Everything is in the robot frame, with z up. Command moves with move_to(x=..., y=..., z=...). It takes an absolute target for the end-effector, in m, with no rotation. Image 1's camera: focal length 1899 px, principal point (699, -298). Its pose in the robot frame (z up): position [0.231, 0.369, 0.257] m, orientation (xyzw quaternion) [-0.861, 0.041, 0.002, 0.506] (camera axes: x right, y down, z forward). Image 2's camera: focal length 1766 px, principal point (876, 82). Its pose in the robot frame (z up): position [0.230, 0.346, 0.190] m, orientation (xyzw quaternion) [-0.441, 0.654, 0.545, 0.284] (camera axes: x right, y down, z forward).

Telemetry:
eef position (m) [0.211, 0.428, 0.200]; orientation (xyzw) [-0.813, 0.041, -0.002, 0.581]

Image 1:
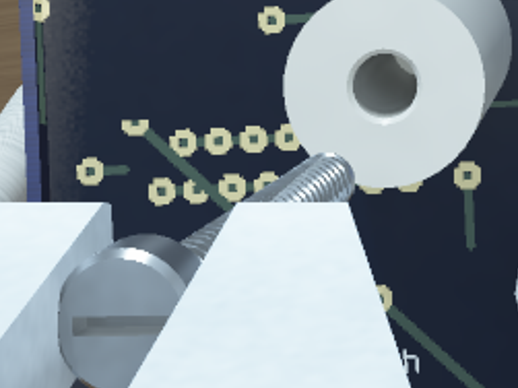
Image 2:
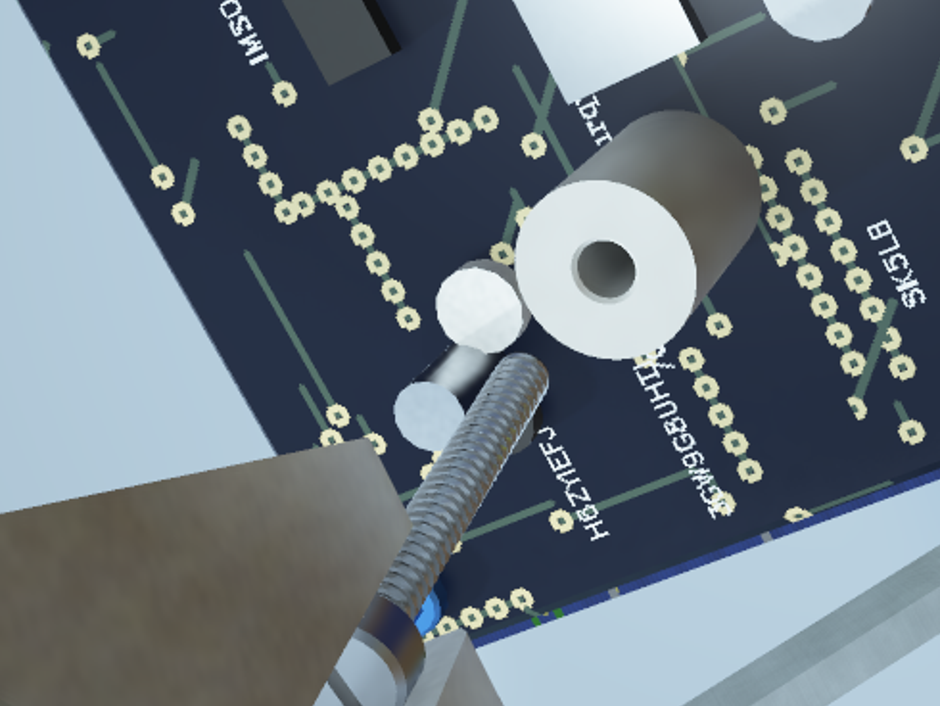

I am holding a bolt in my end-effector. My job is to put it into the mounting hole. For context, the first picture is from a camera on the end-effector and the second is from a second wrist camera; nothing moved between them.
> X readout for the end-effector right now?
0.211 m
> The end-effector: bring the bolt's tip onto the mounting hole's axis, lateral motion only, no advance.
move_to(x=0.211, y=0.429, z=0.201)
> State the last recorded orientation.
[-0.813, 0.041, -0.002, 0.581]
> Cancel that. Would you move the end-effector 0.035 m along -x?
move_to(x=0.176, y=0.428, z=0.200)
